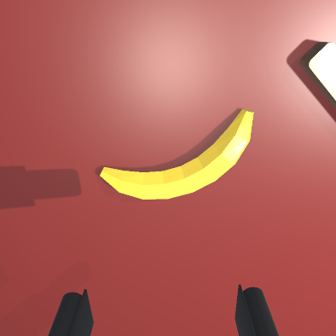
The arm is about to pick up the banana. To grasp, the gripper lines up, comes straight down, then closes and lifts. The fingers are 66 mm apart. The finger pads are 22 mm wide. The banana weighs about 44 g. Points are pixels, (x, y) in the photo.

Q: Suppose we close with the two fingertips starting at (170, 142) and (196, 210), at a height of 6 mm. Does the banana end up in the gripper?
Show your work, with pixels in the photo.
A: Way in: clear.
The fingers overlap it by 17 mm from their tips.
Width at the pads: 26 mm
Once gripped, the pads press on it head-on.
Weight: about 44 g
Center of mass: (183, 171), 7 mm horizontally from the middle of where it's gripped
The pads can hold that.
Answer: Yes
